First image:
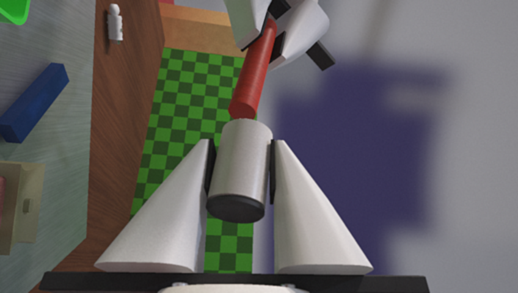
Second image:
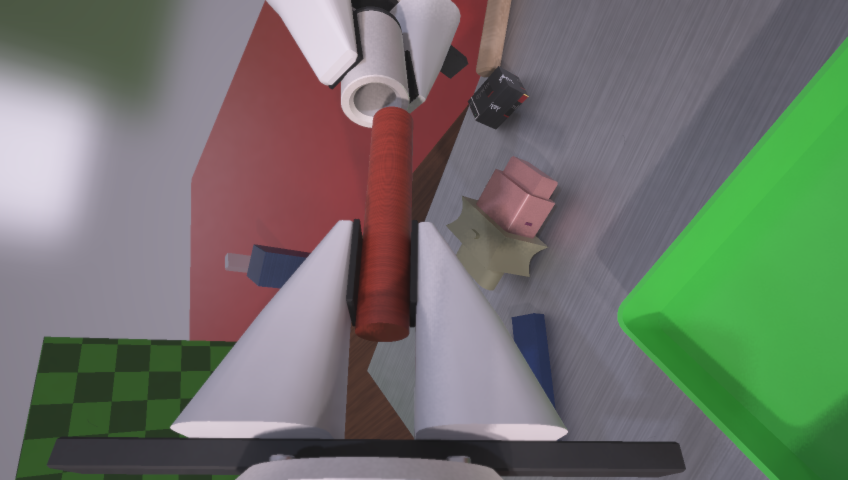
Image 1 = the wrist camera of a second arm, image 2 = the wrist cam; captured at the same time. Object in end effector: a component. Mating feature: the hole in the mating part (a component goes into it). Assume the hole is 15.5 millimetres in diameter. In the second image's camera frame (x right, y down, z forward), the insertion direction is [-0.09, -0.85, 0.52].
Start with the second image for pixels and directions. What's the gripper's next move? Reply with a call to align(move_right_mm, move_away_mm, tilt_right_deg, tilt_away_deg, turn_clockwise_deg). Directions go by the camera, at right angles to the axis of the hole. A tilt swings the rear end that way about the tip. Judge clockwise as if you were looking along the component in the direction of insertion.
align(-5.7, 0.1, 5, 0, 0)
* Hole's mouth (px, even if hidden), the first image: [247, 133]
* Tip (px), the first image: [241, 112]
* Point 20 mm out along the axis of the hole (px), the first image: [252, 102]
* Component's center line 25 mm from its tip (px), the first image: [251, 79]
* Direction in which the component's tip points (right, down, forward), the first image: [-0.17, 0.79, -0.59]
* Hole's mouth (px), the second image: [375, 103]
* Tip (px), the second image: [393, 122]
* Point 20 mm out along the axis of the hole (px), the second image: [377, 145]
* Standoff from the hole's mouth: 9.7 mm
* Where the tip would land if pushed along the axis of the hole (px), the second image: [391, 102]
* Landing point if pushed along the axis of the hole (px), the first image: [239, 128]

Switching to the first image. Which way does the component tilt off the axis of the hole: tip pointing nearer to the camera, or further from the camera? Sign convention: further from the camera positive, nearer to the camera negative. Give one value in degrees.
-3.2

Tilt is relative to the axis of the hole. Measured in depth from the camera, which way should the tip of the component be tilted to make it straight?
Away from the camera

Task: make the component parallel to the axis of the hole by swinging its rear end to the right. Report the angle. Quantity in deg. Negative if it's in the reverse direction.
-4.4
